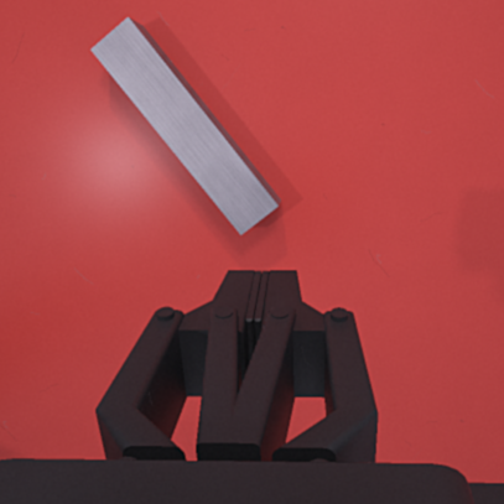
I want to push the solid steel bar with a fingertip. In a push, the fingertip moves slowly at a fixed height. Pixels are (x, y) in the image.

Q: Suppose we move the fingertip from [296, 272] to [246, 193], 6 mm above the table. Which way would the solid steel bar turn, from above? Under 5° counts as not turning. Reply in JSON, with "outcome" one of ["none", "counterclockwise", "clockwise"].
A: {"outcome": "none"}
